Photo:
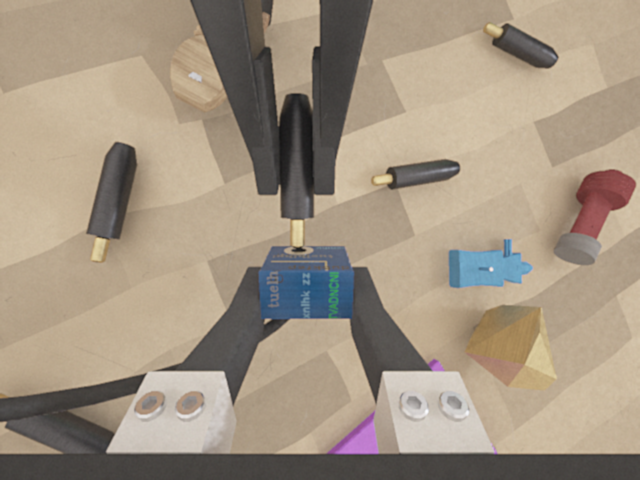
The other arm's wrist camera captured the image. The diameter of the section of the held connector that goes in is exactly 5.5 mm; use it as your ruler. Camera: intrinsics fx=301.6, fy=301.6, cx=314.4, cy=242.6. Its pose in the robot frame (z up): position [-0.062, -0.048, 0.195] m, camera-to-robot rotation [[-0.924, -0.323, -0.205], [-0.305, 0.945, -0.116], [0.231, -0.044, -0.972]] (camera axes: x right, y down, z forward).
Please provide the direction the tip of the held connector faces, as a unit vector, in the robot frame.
[-0.35, 0.91, -0.21]

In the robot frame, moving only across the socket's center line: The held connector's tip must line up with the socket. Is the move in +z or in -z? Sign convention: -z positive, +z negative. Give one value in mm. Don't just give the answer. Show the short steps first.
Move right ≈ 0.5 mm, along [-0.93, -0.33, 0.18]
Move away from the camera ≈ -1.4 mm, along [-0.06, -0.35, -0.94]
z: 0.5 × 0.18 + -1.4 × -0.94 = 1.4 mm
=> -1.4

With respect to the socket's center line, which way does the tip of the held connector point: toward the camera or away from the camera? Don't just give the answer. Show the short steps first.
If it were straight, the held connector would be seen about 74° from end-on
It's seen about 79° from end-on
Its tail end leans 79 - 74 = 5° away from the camera, so its tip points toward the camera
=> toward

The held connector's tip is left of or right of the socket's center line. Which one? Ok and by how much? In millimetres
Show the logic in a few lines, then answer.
Tip at (297, 247), socket at (298, 250)
Gap along the axis ≈ 0.8 mm
Pushed straight in, it lands at (297, 249)
Its miss has a component of 1.2 px left
Scale that way ≈ 2.71 px/mm
Offset = 1.2 / 2.71 = 0.4 mm
=> left, 0.4 mm

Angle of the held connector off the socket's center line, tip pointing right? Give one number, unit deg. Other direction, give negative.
-1
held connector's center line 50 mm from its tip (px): (296, 103)
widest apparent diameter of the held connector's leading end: 10 px
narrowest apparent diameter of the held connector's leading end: 2 px
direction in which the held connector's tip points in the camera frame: [-0.01, 0.98, 0.17]
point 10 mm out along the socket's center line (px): (298, 223)
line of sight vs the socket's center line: 73°
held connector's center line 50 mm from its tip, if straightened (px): (295, 99)
